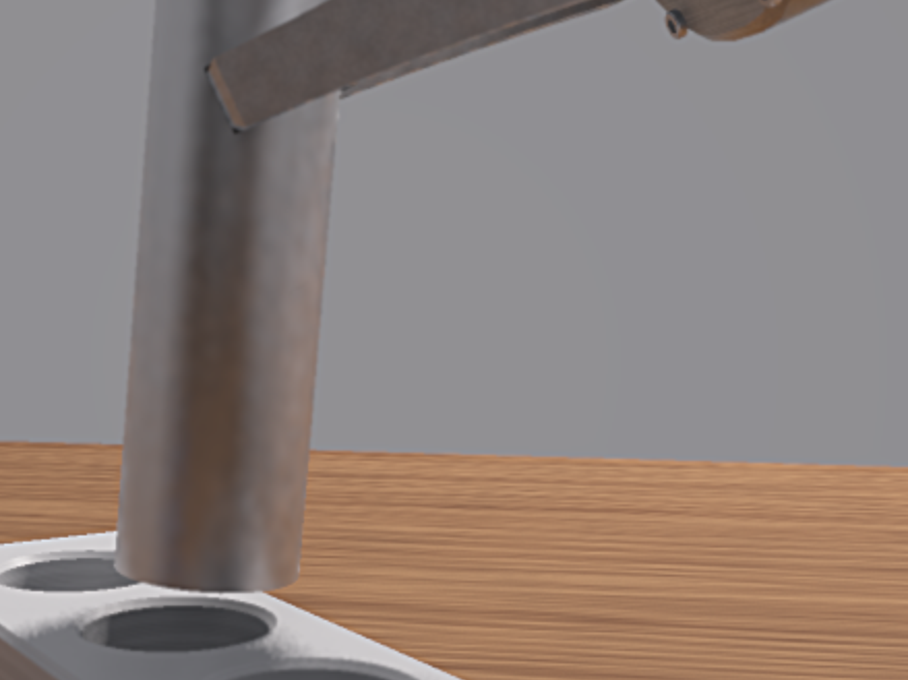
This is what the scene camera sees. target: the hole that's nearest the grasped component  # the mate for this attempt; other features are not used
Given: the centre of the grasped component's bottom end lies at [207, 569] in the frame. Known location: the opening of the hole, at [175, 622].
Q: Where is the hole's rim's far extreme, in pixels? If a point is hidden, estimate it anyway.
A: [176, 598]

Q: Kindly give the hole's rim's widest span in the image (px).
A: 188 px

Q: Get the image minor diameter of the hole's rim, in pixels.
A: 51 px

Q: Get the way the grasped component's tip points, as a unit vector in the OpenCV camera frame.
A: [-0.09, 0.99, 0.08]

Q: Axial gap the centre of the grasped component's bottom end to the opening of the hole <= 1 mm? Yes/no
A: no

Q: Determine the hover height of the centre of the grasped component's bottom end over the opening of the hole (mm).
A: 7.8 mm

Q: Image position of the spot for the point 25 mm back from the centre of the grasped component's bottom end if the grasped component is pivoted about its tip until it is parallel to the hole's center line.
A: [207, 405]

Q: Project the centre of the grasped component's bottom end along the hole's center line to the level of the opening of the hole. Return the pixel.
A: [207, 619]

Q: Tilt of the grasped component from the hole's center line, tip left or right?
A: left

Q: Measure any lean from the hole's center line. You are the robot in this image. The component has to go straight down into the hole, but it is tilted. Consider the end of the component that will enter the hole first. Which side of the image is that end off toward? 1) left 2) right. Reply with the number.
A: 1

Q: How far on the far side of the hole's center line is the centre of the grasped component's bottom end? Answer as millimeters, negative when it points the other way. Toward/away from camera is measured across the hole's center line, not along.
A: 1.1

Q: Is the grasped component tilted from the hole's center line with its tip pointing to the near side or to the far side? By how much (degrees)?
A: far side, 0.6°

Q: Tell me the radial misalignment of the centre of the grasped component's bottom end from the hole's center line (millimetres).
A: 4.8 mm
